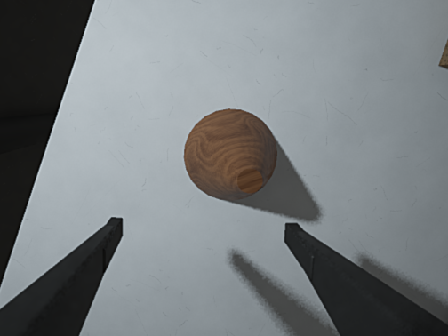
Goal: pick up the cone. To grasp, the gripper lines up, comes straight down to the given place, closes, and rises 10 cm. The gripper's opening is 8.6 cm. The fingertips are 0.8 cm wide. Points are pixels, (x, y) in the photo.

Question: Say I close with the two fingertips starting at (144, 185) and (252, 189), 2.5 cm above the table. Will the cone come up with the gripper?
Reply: No
